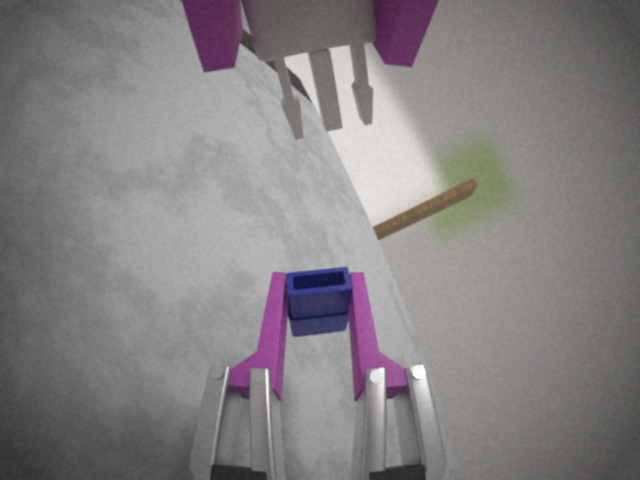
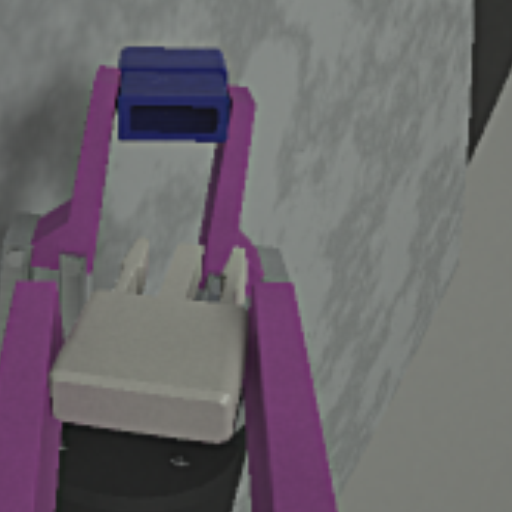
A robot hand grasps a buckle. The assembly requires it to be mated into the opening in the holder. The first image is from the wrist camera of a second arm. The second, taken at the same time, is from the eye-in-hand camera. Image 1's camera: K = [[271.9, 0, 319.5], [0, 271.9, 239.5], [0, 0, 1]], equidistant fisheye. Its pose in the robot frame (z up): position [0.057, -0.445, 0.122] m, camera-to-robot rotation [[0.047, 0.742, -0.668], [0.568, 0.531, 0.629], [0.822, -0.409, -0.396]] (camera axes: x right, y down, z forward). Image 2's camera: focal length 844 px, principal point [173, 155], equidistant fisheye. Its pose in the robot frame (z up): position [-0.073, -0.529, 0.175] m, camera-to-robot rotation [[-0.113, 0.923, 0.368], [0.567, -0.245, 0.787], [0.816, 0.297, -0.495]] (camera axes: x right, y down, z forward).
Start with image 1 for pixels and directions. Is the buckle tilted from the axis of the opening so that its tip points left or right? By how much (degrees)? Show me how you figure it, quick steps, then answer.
Tip at [332, 126]
30 mm back along its center line: [308, 2]
If it were straight, that would be at [337, 1]
The difference has a component of 29.2 px left
At about 5.08 px/mm, that's 29.2 / 5.08 = 5.7 mm
Its back end leans asin(5.7 / 30) = 11° that way, so its tip points right
So: Right, 11°
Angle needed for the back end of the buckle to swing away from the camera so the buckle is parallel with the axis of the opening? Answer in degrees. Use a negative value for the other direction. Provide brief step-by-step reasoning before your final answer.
If it were straight, the buckle would be seen about 66° from end-on
It's seen about 64° from end-on
Its back end leans 66 - 64 = 2° closer to the camera, so its tip points farther from the camera
So: +2
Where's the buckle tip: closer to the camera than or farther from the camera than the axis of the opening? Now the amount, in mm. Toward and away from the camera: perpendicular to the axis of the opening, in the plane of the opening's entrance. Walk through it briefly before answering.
Image 1: tip at [332, 126], opening at [319, 280]
Image 2: tip at [190, 257], opening at [173, 119]
Let g be the gap along the axis, d the offset away from image 1's camera, and s the offset to the right in image 1
s ≈ 2.2 mm
In image 1 it looks 36.2 mm out along the axis: 0.55 g + 0.83 d - 0.01 s = 36.2
In image 2 it looks 23.7 mm out along the axis: 0.33 g - 0.92 d + 0.23 s = 23.7
Solving: g = 67.4 mm, d = -1.0 mm
So: Closer, 1.0 mm
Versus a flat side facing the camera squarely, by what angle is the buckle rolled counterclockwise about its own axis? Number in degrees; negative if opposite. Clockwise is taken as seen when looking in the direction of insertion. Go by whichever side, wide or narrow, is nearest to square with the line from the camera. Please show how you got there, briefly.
Across its tip, its midline runs from [294, 134] to [369, 119]
Square to the camera, that would run from [294, 133] to [370, 121]
So it's rolled about 6° counterclockwise
So: +6
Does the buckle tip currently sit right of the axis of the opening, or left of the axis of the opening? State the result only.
Right
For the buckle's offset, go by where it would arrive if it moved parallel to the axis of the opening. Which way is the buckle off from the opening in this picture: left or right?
right
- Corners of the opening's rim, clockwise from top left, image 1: [292, 276], [343, 270], [346, 284], [293, 290]
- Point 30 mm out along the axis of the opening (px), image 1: [320, 229]
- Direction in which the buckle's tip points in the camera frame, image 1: [0.18, 0.64, 0.75]
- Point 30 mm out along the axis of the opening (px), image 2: [175, 166]
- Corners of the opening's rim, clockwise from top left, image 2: [128, 105], [218, 106], [217, 133], [128, 132]
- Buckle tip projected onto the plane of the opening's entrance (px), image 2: [181, 124]
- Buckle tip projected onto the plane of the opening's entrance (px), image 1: [324, 282]
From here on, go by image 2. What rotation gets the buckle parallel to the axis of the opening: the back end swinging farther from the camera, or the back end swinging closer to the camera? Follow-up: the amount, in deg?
Farther, 1°
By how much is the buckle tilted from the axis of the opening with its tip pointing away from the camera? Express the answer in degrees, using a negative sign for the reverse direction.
+1
